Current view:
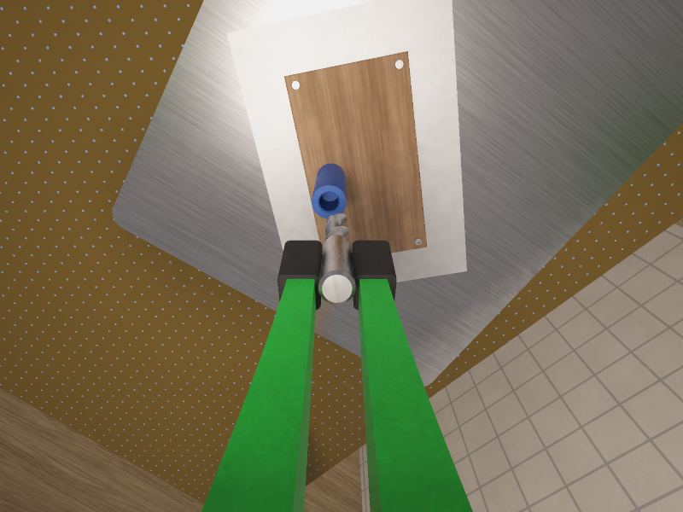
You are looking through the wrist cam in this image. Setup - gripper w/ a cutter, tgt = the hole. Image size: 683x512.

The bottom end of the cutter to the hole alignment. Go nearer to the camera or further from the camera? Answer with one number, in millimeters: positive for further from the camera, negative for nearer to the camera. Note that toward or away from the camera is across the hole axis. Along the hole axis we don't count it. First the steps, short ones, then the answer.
Leading end at x=337, y=219, hole at x=328, y=202
Gap along the axis ≈ 43.7 mm
Pushed straight in, it lands at x=337, y=189
Its miss has a component of 13.5 px nearer to the camera
Scale that way ≈ 2.04 px/mm
Offset = 13.5 / 2.04 = 6.6 mm
Final answer: 6.6
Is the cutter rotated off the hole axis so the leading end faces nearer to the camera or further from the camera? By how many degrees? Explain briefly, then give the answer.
If it were straight, the cutter would be seen about 19° from end-on
It's seen about 12° from end-on
Its tail end leans 19 - 12 = 7° nearer to the camera, so its leading end points further from the camera
Final answer: further, 7 degrees
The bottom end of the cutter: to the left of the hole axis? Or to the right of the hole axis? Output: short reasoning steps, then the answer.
Leading end at x=337, y=219, hole at x=328, y=202
Gap along the axis ≈ 43.7 mm
Pushed straight in, it lands at x=337, y=189
Its miss has a component of 8.0 px to the right
Scale that way ≈ 2.1 px/mm
Offset = 8.0 / 2.1 = 3.8 mm
Final answer: right
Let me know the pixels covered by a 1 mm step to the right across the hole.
2.1
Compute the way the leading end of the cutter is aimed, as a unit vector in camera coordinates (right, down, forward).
[0.00, -0.31, 0.95]
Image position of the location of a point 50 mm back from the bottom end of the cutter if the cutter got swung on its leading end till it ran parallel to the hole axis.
x=336, y=280
